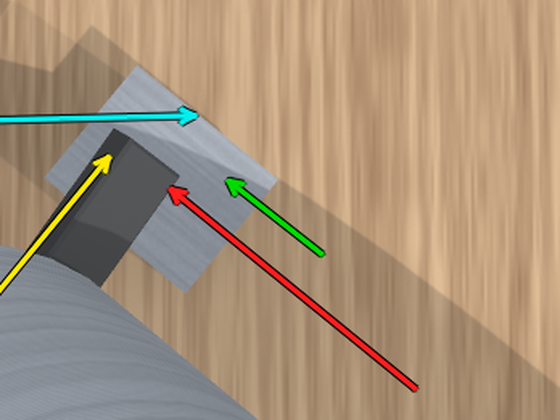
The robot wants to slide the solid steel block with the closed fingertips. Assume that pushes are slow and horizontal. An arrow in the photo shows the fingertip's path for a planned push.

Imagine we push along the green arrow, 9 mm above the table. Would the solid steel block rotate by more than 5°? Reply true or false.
true
